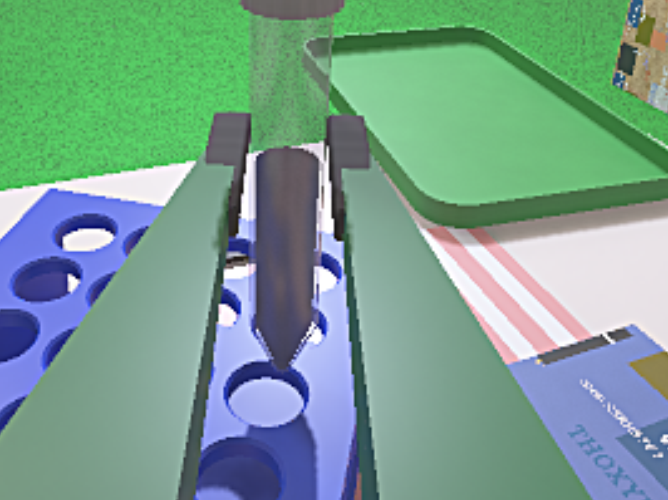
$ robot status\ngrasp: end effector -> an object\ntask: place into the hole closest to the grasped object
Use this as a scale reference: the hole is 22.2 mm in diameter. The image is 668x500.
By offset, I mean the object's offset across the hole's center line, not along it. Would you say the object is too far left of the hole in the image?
No

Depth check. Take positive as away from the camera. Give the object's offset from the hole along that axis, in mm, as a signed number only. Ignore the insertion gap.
+7.0

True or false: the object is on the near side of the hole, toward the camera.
False

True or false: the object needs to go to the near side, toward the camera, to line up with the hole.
True
